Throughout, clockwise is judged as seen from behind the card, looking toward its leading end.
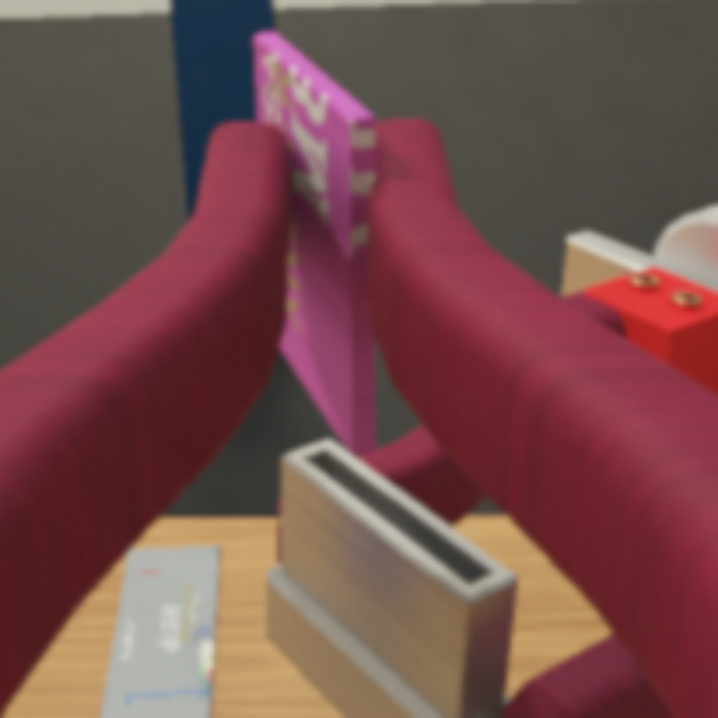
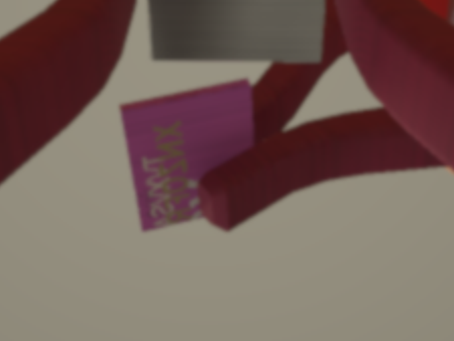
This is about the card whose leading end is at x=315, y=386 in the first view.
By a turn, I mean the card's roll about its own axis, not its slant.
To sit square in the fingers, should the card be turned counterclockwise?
No
